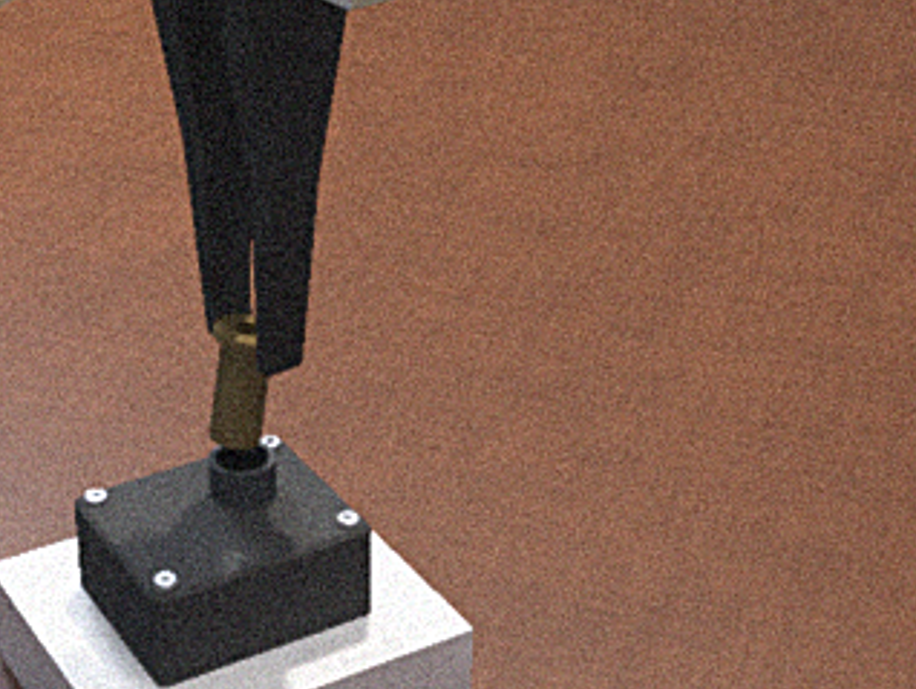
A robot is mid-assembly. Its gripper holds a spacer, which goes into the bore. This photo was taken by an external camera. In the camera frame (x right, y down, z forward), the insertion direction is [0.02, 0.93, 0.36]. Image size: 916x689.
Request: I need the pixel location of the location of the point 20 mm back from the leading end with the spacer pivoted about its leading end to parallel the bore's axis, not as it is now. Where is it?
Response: [232, 374]
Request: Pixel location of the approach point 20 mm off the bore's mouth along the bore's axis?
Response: [240, 394]
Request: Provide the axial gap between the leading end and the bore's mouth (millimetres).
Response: 6.1
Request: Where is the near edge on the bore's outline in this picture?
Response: [242, 471]
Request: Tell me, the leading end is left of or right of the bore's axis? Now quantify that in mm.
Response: 2.0 mm left
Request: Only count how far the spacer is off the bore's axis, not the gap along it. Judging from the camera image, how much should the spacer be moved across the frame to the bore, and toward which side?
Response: 2.0 mm toward the right
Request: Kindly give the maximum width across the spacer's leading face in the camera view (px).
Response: 53
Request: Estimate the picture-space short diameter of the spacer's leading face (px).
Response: 24
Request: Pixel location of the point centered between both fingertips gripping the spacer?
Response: [254, 351]
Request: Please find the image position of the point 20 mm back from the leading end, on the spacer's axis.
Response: [243, 372]
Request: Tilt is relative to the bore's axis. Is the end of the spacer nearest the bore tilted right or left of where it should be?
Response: left
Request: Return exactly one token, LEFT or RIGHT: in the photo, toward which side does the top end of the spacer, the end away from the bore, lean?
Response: RIGHT
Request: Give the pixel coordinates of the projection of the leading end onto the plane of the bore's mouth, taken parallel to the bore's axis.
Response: [235, 455]
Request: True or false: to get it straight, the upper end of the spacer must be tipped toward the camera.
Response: True
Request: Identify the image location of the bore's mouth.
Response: [242, 456]
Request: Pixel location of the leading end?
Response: [234, 436]
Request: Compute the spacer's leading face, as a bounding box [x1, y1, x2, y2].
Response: [208, 424, 260, 448]
